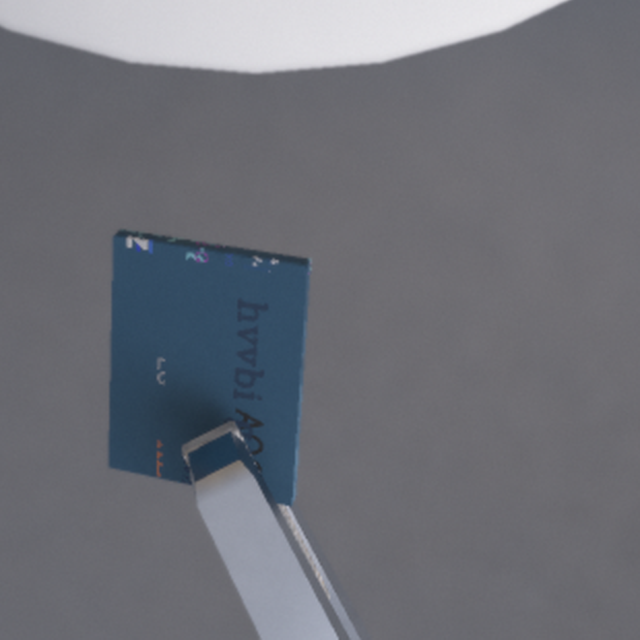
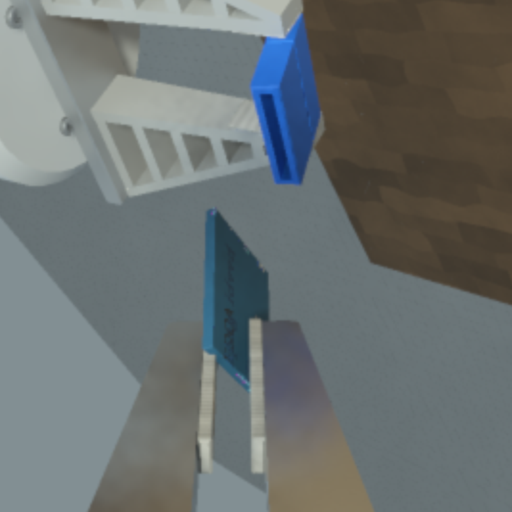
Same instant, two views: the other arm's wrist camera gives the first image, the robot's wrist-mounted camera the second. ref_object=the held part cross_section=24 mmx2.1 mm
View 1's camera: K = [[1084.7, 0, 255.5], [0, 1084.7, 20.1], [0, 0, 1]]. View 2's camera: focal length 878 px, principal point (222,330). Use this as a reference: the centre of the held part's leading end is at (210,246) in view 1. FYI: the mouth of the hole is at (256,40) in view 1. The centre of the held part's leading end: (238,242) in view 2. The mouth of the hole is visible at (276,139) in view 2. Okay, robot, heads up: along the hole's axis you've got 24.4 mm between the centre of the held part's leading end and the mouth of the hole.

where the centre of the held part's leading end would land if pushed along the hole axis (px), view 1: (210,40)
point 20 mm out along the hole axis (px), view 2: (255,209)

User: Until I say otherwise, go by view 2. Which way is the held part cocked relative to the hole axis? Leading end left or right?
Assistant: left

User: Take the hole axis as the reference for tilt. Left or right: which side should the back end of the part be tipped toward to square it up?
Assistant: Left
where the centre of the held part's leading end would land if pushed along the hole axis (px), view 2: (265,157)
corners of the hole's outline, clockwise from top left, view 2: (259,94), (272,93), (292,180), (280,180)

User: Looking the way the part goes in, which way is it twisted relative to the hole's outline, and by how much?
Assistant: Counterclockwise, 14.4°

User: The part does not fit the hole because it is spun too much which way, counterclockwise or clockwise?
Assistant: counterclockwise
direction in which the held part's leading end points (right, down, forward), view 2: [0.01, -0.84, 0.54]
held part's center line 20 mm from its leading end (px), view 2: (238,324)

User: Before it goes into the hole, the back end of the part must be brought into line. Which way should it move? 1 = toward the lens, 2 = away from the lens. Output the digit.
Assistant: 2

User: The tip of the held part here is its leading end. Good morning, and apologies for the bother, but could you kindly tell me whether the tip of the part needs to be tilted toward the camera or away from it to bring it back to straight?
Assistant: Toward

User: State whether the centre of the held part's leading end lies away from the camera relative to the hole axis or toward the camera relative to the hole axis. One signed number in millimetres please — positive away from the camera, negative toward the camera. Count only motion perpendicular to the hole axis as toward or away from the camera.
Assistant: +6.4

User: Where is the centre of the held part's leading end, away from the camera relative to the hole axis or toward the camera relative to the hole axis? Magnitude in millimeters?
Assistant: away, 6.4 mm

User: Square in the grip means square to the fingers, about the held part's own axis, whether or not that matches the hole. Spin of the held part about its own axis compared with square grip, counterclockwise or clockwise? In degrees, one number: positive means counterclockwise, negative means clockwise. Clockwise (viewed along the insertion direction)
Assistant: +26.4
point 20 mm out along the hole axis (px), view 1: (256,204)

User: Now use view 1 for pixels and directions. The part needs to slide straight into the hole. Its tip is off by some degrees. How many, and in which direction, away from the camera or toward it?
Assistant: 13.7 degrees, toward the camera.

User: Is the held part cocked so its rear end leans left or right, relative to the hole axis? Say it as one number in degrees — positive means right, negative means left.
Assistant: -2.5

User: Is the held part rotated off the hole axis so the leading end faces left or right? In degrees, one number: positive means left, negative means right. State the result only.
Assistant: -2.5

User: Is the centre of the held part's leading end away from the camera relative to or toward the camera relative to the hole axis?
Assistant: toward

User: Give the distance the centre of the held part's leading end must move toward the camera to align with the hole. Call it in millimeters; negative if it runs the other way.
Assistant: -3.5
